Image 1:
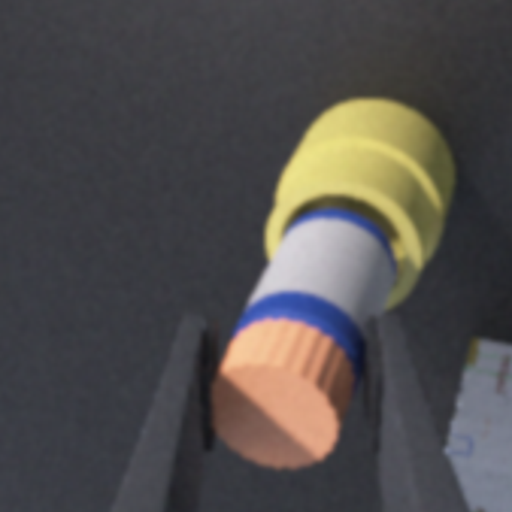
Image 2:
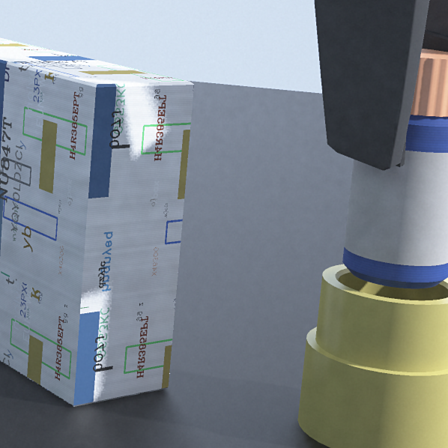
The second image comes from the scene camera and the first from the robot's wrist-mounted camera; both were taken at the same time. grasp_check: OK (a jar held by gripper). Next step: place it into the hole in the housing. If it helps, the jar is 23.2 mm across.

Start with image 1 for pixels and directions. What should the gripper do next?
It's lined up and straight, so guide it straight in.
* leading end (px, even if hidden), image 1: [340, 255]
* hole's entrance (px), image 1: [342, 250]
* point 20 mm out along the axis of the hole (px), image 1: [318, 307]
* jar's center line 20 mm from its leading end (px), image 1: [316, 313]
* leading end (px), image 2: [394, 275]
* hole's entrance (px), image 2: [394, 282]
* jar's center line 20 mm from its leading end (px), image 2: [404, 188]
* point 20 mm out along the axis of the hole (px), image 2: [404, 195]
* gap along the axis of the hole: 2 mm
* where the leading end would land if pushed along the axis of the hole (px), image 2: [393, 282]
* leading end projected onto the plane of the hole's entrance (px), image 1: [342, 251]
